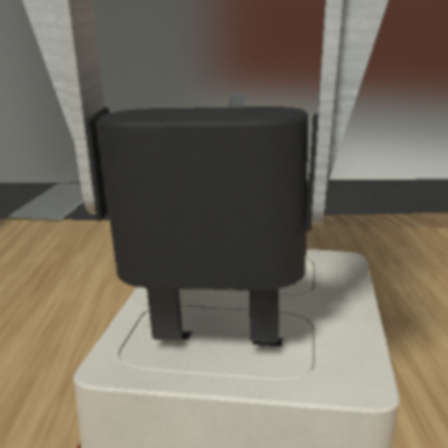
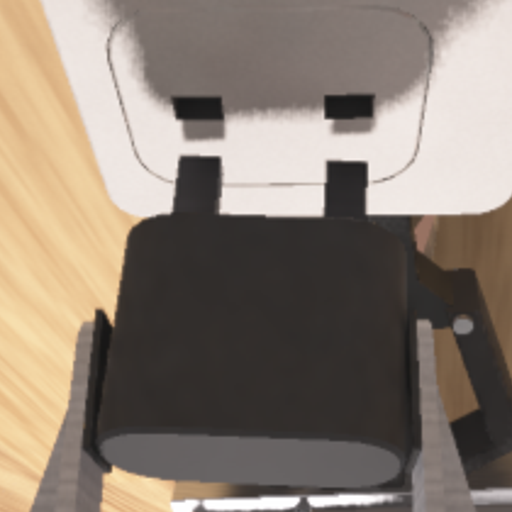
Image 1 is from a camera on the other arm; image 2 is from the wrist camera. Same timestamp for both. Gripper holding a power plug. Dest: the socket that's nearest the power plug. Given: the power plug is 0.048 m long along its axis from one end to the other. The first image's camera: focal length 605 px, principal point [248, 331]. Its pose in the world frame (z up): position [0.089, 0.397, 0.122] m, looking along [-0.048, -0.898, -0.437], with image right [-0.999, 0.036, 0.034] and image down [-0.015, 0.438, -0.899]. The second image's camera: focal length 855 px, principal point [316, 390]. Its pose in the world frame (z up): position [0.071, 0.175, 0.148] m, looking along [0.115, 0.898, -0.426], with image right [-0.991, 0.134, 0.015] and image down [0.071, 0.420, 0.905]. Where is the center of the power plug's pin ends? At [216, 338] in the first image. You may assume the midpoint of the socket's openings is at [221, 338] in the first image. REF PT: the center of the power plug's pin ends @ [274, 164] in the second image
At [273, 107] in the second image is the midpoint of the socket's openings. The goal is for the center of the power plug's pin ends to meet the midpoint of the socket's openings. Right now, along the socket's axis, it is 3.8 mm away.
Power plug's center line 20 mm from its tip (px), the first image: [211, 253]
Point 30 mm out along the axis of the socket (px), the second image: [272, 283]
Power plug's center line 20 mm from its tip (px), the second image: [265, 278]
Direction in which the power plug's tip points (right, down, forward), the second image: [0.04, -0.92, 0.40]
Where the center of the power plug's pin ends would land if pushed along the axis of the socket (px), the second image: [274, 144]
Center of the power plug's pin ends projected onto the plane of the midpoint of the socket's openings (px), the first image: [215, 353]
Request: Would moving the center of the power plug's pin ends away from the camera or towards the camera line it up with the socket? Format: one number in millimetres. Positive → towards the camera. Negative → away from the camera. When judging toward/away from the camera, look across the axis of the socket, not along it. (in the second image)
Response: 7.8
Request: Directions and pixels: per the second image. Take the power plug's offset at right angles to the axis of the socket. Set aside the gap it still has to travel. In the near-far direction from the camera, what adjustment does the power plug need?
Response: Move it nearer the camera.
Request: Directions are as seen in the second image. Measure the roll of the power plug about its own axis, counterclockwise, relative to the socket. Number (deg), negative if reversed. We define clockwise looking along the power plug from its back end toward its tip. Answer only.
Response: 0
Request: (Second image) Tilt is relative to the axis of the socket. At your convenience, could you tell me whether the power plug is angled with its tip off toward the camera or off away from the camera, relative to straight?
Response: Toward
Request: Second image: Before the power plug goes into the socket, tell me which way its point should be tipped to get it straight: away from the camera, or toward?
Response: Away
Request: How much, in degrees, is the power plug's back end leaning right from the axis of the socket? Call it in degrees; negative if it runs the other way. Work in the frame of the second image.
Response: -3
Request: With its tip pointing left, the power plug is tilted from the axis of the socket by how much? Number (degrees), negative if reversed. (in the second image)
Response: -3
